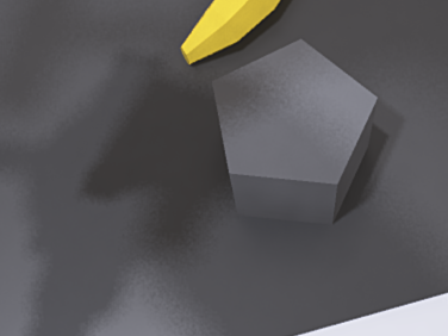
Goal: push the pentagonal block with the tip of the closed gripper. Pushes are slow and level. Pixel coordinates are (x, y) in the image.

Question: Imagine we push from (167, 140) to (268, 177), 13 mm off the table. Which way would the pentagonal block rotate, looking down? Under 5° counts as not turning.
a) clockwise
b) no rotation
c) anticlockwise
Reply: c

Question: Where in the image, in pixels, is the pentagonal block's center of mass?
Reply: (291, 138)
